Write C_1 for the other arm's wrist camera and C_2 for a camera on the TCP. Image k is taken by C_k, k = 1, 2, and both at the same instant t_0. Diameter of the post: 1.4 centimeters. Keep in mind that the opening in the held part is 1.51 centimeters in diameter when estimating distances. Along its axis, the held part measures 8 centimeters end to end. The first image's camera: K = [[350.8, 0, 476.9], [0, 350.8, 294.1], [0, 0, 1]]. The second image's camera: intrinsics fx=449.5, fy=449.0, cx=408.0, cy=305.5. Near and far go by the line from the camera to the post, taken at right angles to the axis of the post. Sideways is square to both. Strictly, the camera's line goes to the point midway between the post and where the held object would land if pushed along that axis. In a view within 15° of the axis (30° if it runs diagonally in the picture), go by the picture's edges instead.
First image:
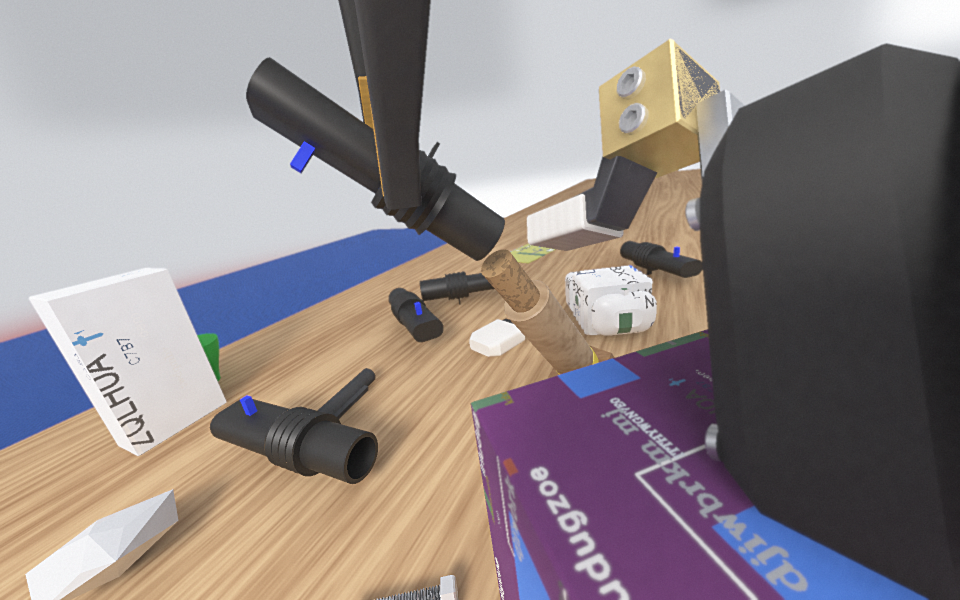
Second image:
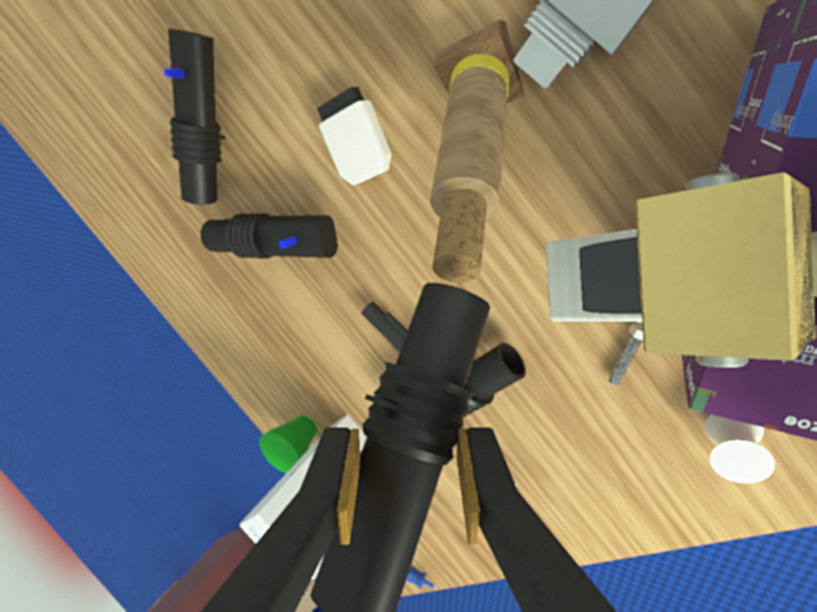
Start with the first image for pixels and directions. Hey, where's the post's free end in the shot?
(496, 263)
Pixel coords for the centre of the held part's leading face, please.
(489, 239)
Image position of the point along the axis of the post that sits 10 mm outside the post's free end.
(482, 246)
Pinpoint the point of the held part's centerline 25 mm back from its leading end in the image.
(431, 200)
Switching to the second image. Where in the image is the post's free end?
(456, 269)
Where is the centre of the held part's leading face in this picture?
(457, 296)
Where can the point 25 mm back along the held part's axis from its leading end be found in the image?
(426, 385)
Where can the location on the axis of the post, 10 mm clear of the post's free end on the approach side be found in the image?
(452, 298)
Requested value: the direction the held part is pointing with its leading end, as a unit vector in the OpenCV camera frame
[0.33, -0.93, 0.18]
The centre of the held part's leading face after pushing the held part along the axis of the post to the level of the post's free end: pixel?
(461, 262)
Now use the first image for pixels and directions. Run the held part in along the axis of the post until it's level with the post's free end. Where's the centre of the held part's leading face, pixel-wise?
(504, 258)
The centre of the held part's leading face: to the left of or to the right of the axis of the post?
right
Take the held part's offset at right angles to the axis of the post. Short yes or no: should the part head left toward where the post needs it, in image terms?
Yes
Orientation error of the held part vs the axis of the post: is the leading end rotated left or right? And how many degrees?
18 degrees right
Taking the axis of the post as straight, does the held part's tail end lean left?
yes
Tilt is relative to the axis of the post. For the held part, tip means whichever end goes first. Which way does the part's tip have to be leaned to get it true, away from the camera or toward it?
Away
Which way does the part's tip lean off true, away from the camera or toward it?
Toward
